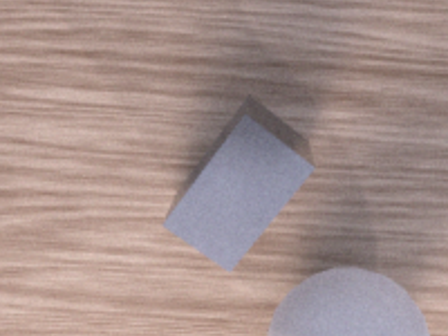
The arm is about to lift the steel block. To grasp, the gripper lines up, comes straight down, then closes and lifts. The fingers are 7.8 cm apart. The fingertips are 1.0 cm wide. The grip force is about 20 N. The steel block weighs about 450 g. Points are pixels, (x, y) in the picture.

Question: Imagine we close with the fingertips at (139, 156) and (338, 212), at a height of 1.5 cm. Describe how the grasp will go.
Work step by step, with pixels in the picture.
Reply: Way in: clear.
The fingers overlap it by 2.5 cm from their tips.
Width at the pads: 3.4 cm
Once gripped, the pads press on it about 10° from head-on.
Weight: about 450 g
Center of mass: (239, 181), 0.3 cm horizontally from the middle of where it's gripped
The pads can hold that.
Answer: It's held firmly, and lifts cleanly.
